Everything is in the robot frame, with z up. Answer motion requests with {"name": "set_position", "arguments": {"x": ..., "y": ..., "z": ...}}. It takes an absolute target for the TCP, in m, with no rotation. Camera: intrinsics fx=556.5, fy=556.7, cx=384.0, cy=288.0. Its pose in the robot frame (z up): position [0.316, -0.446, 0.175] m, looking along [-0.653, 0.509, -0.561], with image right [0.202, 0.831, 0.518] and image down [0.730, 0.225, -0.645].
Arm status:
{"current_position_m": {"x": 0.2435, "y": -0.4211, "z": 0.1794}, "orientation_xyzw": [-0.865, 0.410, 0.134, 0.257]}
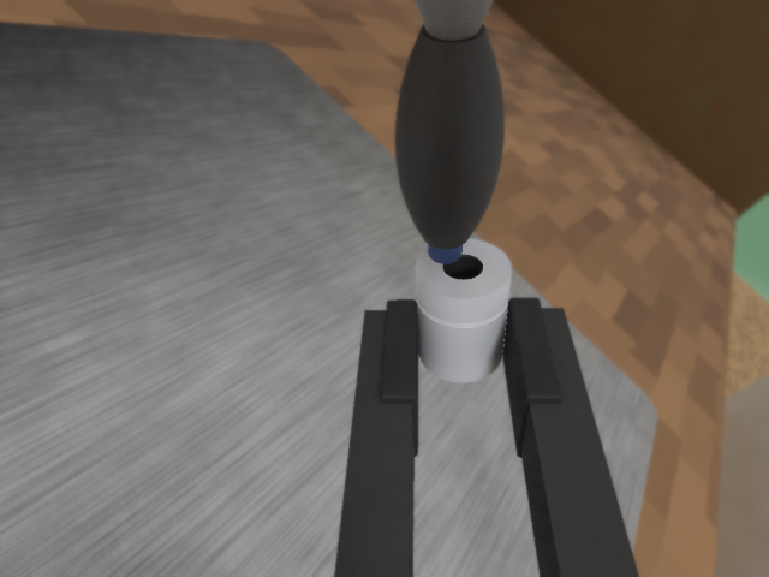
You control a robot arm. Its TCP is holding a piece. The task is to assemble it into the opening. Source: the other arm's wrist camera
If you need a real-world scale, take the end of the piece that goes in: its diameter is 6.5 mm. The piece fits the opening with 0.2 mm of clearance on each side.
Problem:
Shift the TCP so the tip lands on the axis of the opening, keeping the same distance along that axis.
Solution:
{"name": "set_position", "arguments": {"x": 0.2476, "y": -0.4195, "z": 0.1811}}
